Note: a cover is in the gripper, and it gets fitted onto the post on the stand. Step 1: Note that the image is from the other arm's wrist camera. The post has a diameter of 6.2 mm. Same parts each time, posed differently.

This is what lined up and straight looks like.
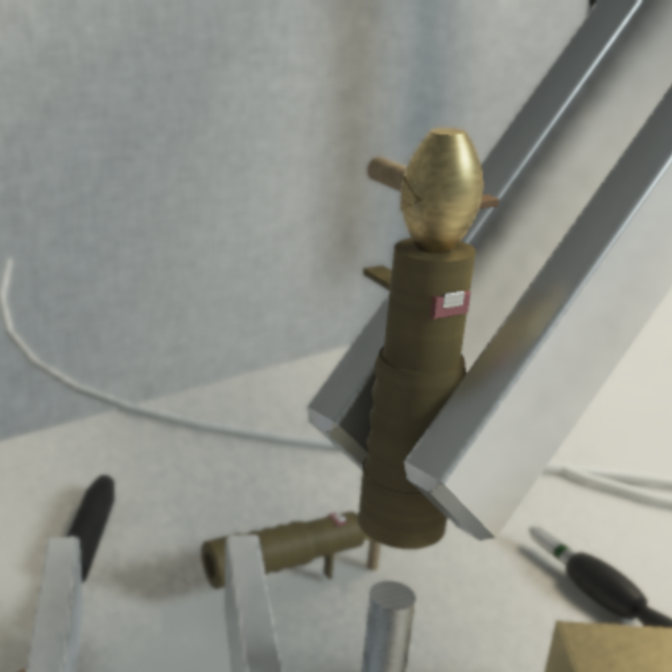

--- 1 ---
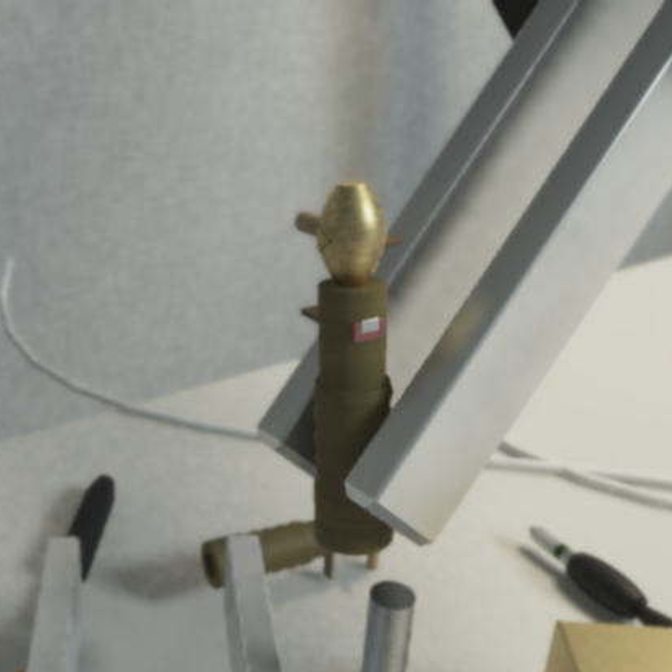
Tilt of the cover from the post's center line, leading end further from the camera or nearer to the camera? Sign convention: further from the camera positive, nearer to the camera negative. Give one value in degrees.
-5
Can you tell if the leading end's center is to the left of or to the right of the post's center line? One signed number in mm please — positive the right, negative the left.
-6
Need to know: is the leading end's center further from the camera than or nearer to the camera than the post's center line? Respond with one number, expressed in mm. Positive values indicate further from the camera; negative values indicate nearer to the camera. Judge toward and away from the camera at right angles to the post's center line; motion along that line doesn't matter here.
8
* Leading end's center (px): (353, 536)
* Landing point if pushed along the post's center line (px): (352, 551)

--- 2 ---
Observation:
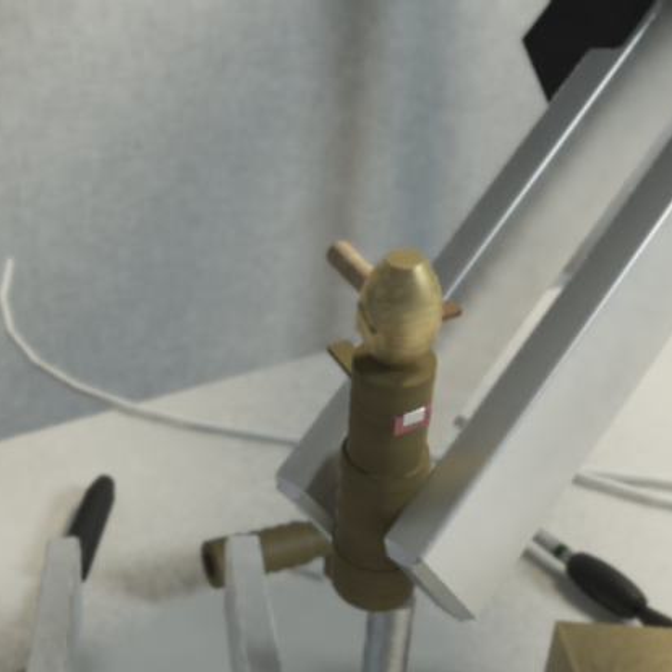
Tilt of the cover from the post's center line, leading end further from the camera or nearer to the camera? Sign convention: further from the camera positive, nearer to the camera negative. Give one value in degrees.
14
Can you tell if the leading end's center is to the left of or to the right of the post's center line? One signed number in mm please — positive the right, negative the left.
-3
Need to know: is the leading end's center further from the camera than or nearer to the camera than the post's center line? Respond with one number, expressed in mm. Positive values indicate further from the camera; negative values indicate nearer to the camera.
-2
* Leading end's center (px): (372, 578)
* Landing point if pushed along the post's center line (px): (370, 599)

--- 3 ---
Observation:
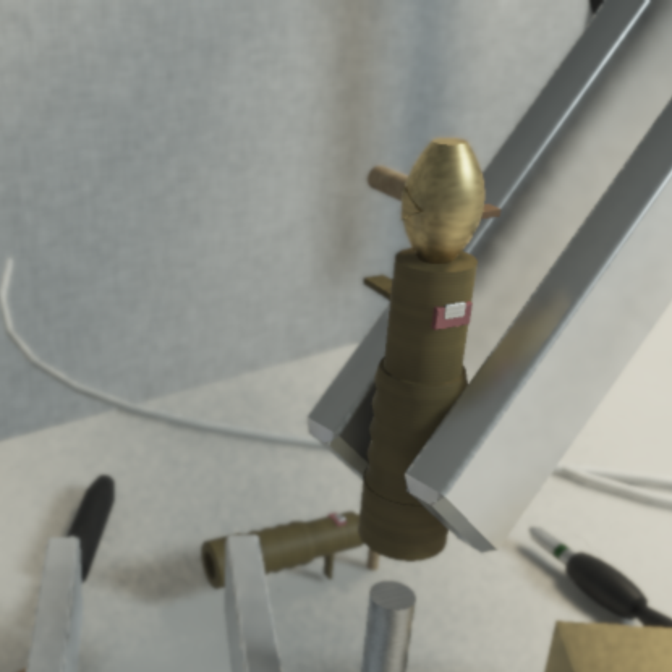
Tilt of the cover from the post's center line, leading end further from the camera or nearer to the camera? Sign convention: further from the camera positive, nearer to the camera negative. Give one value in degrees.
0
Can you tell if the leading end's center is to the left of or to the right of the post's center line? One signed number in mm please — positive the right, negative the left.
0
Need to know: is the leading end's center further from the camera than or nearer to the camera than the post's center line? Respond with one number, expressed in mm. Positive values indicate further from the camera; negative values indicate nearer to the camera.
-1
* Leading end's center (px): (401, 536)
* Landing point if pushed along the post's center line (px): (393, 602)

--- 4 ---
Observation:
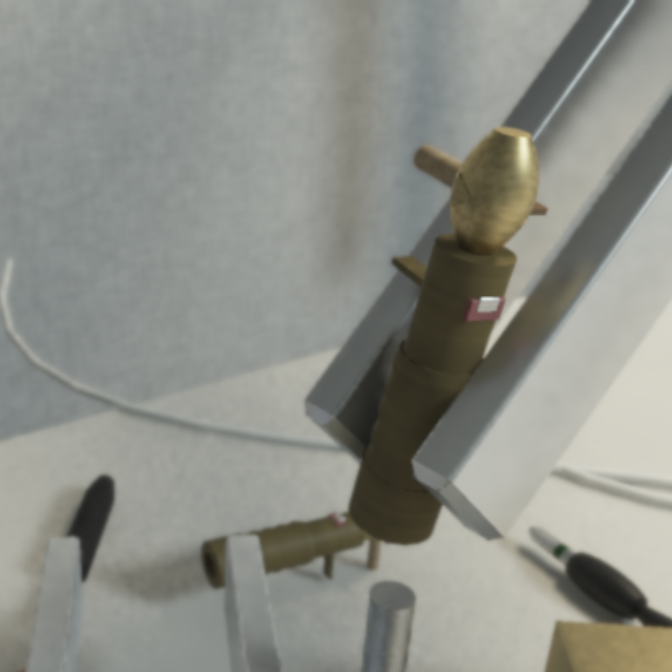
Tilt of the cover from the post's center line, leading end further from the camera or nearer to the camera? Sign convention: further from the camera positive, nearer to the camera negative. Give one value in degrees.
1
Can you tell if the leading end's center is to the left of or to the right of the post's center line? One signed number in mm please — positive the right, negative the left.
-1
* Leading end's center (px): (390, 518)
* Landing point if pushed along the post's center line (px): (381, 594)
